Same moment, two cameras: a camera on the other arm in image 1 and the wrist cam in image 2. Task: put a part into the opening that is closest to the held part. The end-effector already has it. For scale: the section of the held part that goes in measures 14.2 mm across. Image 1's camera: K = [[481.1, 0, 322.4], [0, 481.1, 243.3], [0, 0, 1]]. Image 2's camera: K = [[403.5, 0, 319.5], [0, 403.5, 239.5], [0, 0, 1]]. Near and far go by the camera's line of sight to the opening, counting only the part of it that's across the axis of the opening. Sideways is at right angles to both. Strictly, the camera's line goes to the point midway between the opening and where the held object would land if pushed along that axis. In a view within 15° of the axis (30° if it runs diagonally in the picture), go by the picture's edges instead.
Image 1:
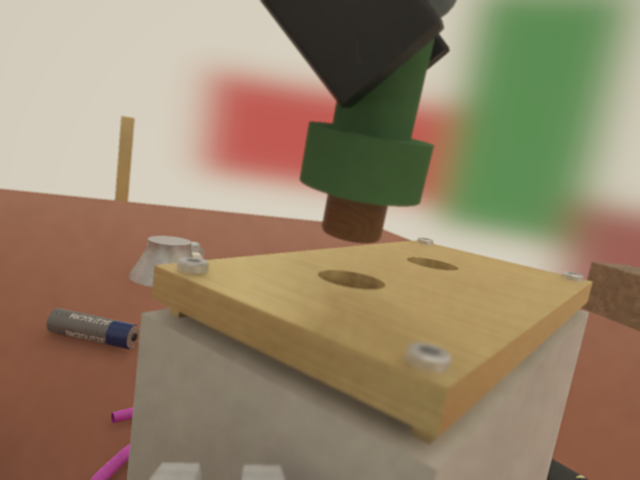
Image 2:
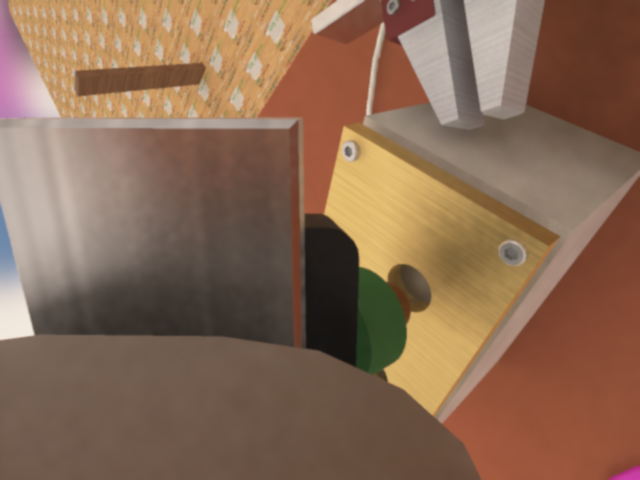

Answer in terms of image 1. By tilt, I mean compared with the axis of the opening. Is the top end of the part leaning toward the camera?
Yes
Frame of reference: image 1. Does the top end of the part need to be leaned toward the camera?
No
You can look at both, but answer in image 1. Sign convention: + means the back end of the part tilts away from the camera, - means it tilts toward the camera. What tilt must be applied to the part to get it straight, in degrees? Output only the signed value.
+7
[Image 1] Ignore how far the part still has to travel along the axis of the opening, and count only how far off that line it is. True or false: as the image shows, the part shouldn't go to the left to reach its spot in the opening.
True
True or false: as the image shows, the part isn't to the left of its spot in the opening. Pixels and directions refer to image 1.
False
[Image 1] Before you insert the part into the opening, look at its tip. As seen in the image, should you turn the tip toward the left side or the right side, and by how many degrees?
The right side, 2 degrees
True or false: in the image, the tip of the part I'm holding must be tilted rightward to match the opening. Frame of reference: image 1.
True
